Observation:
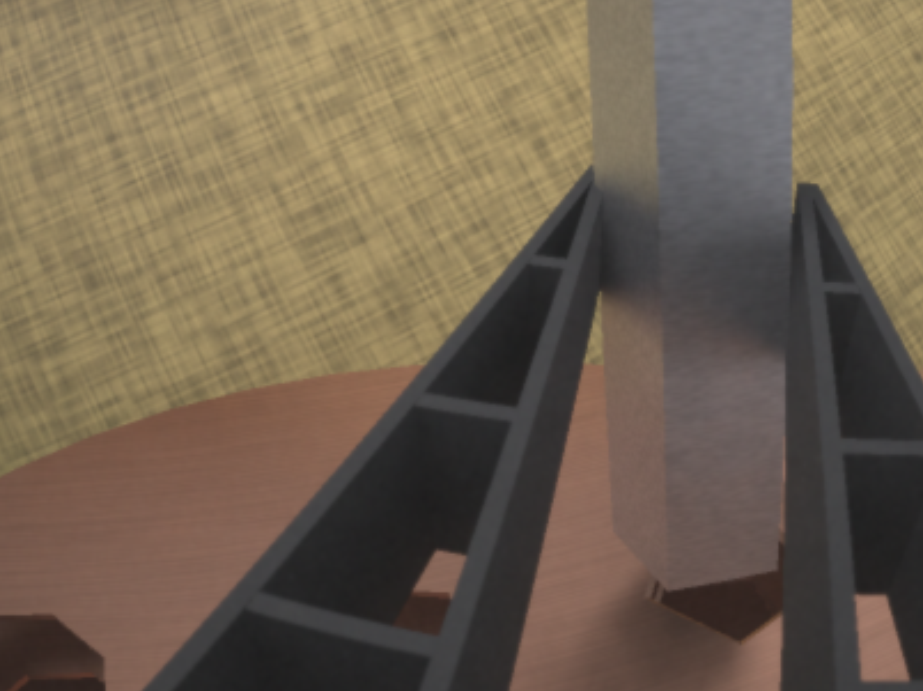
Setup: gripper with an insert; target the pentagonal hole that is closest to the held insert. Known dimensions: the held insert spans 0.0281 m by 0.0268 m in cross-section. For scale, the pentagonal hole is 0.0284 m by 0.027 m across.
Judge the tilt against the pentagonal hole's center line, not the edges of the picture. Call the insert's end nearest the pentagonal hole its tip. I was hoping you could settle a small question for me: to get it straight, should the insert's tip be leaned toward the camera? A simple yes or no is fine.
No
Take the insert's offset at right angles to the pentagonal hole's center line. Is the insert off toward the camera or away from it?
toward
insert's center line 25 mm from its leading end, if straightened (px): [718, 436]
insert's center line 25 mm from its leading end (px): [703, 414]
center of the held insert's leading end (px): [703, 534]
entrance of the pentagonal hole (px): [729, 570]
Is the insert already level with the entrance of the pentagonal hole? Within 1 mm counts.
no
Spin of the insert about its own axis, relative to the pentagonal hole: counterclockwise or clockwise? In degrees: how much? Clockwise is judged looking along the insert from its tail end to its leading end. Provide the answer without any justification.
28.4° clockwise
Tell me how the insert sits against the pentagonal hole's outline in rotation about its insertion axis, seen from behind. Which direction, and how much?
Clockwise, 28.4 degrees
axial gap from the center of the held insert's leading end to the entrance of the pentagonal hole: 15 mm
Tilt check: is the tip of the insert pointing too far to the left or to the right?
right
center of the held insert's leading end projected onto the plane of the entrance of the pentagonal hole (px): [695, 582]
